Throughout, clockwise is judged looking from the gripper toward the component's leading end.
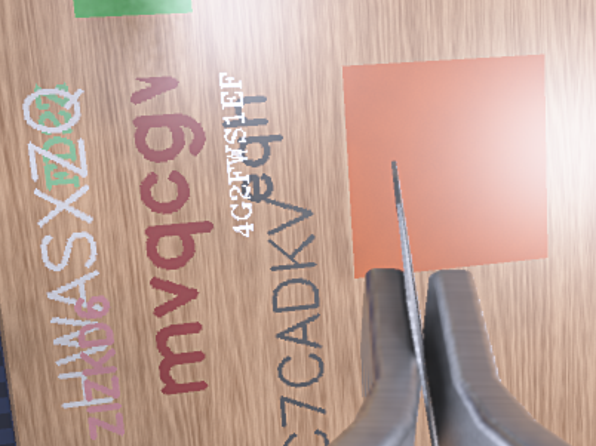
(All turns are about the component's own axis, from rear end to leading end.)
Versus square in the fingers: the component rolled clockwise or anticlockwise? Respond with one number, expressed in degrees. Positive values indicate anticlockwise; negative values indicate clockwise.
+12.1

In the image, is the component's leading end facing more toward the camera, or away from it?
away

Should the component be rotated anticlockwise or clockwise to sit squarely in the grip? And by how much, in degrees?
12.1° clockwise
